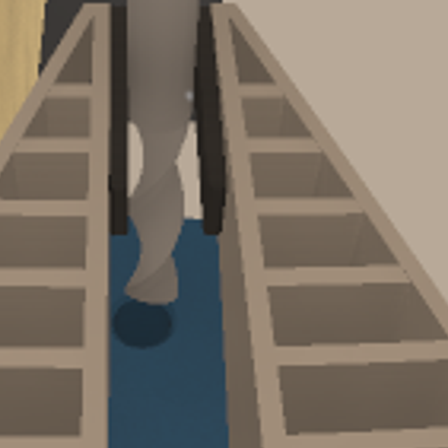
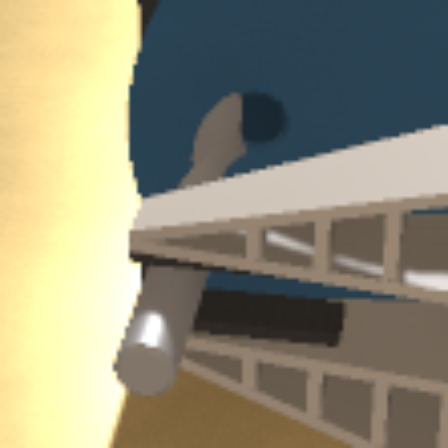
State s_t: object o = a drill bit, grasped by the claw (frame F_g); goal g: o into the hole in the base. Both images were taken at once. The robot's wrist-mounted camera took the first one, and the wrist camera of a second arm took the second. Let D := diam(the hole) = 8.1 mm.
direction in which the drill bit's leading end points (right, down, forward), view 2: [0.21, -0.51, 0.83]
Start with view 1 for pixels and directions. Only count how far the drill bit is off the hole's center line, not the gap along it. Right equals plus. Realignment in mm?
-1.1 mm
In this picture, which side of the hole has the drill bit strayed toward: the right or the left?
It has strayed toward the right.
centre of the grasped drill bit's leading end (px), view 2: [230, 115]
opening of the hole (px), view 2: [256, 121]
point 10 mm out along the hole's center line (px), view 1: [143, 278]
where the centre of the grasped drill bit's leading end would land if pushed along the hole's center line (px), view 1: [151, 298]
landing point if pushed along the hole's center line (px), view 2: [232, 111]
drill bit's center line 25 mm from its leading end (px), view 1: [156, 177]
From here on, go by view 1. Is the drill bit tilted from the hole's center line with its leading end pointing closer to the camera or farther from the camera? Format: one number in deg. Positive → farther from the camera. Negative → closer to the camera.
0
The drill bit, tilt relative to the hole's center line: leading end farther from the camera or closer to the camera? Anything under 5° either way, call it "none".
none
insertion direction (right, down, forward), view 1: [0.00, 0.71, 0.71]
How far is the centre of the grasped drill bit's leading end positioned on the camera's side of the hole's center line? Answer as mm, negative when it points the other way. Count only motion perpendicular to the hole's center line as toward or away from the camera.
-3.6
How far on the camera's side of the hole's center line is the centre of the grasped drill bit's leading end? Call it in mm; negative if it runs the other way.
-3.6
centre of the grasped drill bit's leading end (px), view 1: [151, 293]
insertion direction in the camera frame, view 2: [0.21, -0.51, 0.83]
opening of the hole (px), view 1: [142, 319]
